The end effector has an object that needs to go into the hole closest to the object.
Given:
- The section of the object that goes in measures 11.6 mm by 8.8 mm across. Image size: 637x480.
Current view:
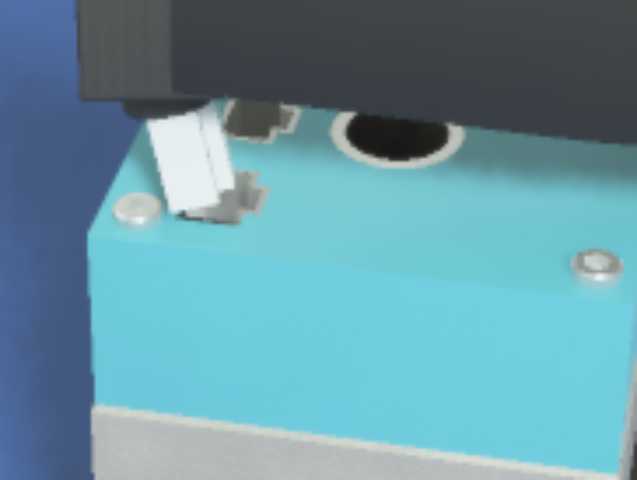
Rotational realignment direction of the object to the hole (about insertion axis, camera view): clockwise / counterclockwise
clockwise

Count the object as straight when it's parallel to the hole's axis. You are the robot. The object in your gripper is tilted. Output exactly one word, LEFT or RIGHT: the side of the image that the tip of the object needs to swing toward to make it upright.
LEFT

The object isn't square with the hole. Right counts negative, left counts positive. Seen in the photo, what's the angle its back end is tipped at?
12°

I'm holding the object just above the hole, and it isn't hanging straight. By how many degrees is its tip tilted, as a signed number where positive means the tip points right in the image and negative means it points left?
12°

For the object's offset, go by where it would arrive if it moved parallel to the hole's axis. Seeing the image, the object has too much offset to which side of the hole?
The left

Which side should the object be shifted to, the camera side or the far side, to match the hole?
The far side, 1.5 mm.

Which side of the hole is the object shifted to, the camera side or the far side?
The camera side, 1.5 mm.
